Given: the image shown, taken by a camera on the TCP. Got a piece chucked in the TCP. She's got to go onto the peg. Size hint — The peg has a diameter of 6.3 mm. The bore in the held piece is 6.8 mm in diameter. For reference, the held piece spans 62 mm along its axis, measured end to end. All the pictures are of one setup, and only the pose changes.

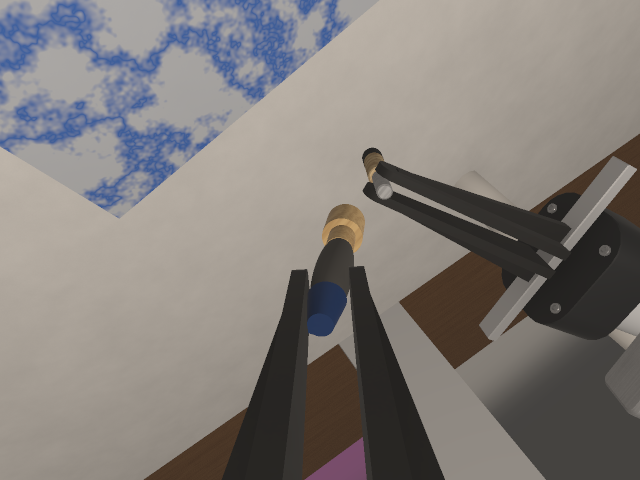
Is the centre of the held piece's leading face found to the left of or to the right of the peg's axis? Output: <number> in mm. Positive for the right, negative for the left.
-15.7
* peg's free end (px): (384, 192)

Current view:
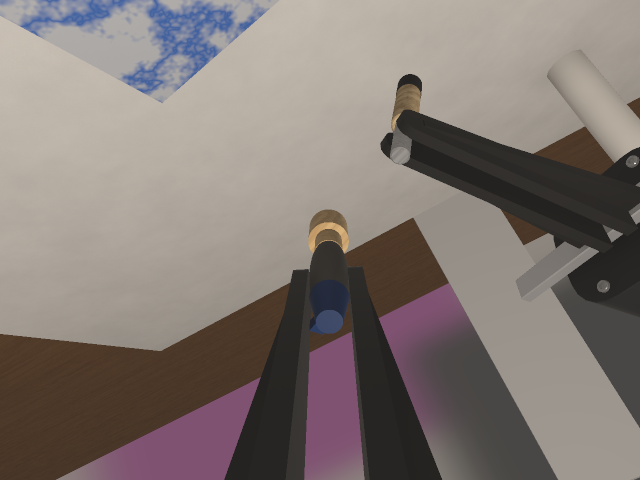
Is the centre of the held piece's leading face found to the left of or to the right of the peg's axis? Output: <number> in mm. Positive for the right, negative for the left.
-17.5
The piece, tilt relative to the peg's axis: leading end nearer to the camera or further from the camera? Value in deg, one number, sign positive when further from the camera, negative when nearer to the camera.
20
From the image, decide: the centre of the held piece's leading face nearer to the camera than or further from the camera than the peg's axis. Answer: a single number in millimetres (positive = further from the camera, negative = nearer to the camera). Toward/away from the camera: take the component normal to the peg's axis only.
25.7
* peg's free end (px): (399, 156)

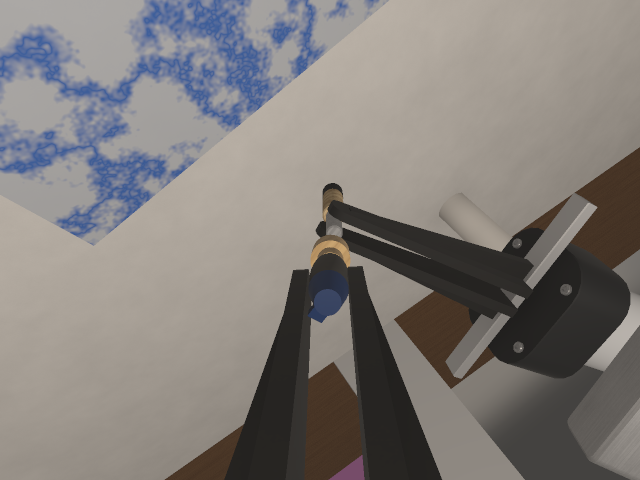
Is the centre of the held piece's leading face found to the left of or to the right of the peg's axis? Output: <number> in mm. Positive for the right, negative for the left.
-1.5
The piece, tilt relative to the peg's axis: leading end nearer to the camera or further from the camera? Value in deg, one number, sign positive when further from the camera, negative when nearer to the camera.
13
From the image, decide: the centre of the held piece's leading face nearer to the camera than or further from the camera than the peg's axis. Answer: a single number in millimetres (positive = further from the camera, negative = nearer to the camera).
-0.1
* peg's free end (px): (334, 233)

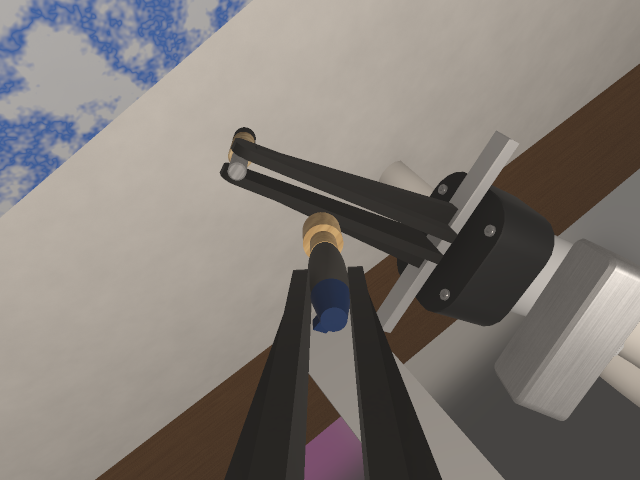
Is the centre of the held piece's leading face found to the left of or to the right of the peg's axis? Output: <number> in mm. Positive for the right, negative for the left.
27.2
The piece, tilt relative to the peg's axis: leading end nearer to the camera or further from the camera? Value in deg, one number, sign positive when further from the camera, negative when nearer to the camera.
3
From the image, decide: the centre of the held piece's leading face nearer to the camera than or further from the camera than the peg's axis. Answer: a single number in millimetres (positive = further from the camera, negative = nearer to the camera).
18.0
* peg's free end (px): (236, 172)

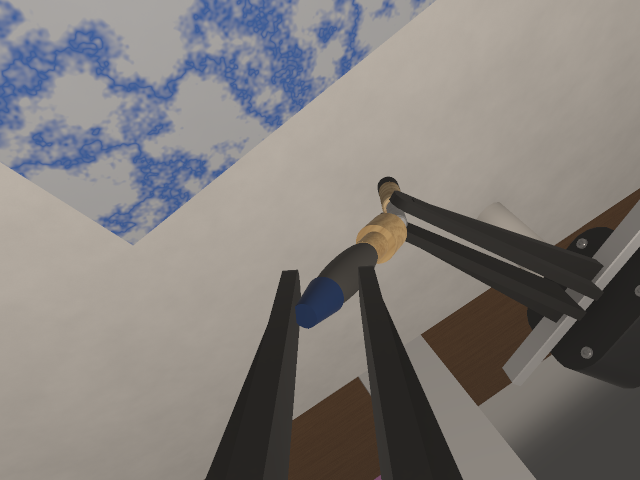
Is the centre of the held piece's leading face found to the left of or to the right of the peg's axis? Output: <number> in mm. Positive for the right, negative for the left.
-4.0
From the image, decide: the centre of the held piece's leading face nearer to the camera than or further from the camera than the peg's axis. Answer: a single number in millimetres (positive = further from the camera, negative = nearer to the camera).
-3.2
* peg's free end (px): (398, 223)
